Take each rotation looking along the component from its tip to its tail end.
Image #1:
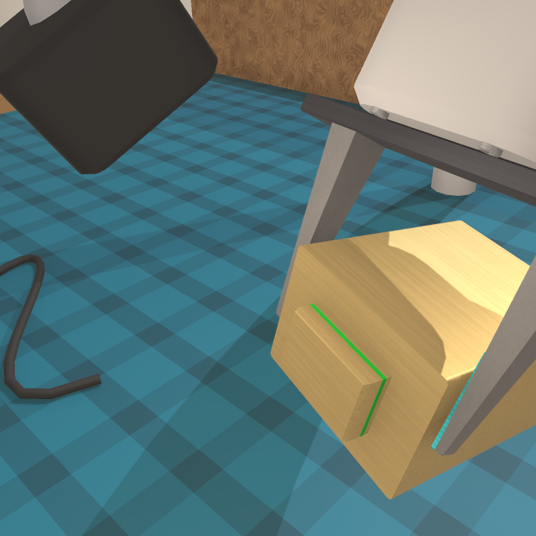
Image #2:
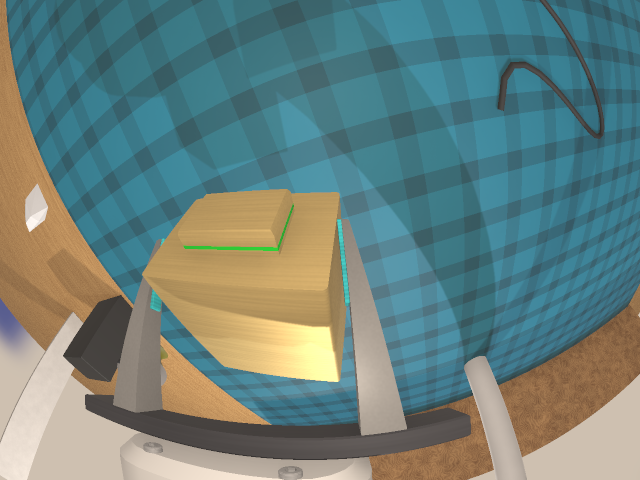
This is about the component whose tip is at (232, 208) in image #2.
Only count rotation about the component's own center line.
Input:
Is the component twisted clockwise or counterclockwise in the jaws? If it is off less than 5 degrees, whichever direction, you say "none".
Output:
clockwise

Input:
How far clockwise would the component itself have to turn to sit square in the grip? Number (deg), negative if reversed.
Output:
-8
